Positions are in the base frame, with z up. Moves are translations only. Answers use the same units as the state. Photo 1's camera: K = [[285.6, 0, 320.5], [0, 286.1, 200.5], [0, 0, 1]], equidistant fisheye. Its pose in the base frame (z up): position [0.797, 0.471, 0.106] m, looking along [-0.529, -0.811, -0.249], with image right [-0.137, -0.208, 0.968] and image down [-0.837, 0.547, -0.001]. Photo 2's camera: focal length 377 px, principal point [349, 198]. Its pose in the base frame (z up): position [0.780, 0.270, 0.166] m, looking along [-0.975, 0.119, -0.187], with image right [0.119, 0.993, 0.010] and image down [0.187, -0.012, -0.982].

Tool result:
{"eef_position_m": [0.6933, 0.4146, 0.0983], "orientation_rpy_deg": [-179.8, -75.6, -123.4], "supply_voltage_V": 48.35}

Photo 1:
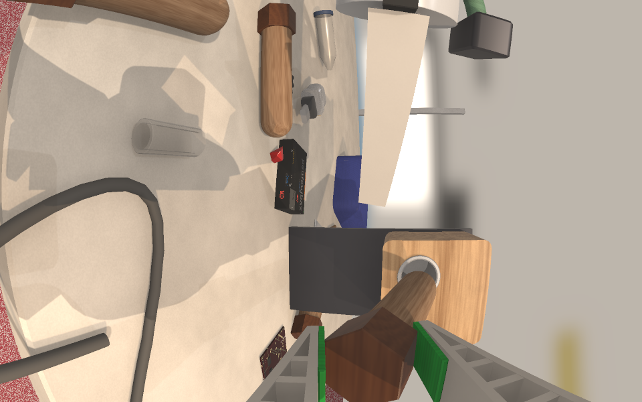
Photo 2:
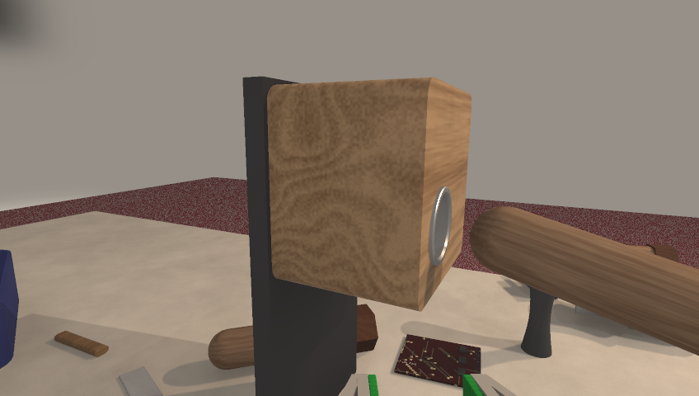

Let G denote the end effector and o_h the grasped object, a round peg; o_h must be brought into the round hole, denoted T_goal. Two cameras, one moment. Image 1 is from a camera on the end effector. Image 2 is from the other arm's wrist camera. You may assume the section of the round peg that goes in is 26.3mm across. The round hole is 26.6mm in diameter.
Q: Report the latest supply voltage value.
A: 48.35 V

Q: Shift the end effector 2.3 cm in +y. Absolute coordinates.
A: [0.6933, 0.4376, 0.0983]
